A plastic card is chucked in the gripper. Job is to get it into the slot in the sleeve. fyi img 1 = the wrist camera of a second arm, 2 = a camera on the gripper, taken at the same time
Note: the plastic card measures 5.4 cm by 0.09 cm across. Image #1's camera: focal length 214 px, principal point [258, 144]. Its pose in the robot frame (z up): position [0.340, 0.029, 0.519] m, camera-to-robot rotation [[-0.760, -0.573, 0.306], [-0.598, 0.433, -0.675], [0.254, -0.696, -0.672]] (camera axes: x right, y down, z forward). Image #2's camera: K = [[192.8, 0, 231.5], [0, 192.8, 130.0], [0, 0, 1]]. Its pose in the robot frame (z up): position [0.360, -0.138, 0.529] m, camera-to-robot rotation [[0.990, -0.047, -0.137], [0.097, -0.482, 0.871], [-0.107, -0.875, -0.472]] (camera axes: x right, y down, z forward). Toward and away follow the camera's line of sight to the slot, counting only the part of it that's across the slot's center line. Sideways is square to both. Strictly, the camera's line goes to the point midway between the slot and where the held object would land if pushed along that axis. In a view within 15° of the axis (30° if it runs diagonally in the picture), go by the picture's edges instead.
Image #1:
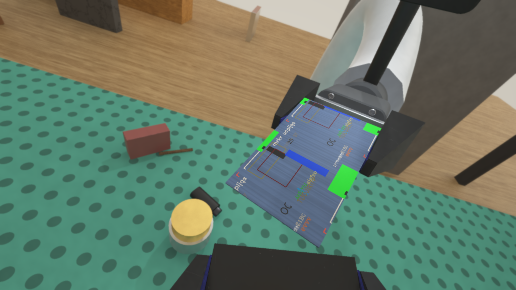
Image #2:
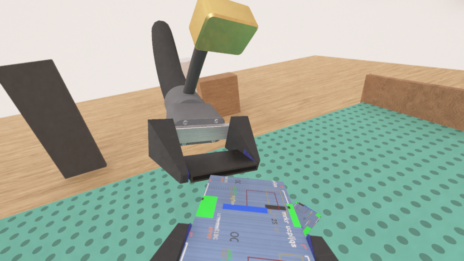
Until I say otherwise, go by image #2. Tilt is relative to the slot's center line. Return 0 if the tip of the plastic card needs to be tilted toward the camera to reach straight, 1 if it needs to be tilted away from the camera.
0
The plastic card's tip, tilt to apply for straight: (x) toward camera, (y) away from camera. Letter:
x
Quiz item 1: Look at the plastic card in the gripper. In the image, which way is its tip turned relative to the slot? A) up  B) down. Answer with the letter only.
A
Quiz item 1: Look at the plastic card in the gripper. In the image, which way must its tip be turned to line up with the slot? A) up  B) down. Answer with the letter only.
B
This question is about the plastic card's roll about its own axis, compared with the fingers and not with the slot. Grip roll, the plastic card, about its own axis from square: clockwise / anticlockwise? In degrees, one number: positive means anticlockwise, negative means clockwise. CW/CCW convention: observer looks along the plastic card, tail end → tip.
-1
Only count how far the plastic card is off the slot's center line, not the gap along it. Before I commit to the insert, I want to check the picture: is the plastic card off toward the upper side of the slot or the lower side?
It's off toward the upper side in the picture.
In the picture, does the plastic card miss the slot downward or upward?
It misses upward in the picture.
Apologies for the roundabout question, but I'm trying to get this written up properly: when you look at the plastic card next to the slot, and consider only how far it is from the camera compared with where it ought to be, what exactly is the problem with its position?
It's too far from the camera
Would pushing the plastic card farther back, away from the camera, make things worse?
Yes
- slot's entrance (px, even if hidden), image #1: [282, 251]
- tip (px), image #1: [267, 212]
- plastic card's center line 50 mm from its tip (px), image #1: [315, 145]
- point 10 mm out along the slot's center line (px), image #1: [283, 228]
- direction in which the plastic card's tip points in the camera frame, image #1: [-0.60, 0.63, -0.49]
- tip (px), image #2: [246, 178]
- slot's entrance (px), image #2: [227, 172]
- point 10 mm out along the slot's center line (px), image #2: [233, 178]
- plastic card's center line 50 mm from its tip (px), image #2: [247, 227]
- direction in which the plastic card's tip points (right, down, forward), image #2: [0.06, -0.23, 0.97]
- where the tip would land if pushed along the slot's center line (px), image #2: [236, 169]
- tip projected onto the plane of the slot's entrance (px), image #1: [264, 249]
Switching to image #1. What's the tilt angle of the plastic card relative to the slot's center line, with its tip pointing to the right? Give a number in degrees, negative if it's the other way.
-31
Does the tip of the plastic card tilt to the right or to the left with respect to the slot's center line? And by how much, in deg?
left, 31°
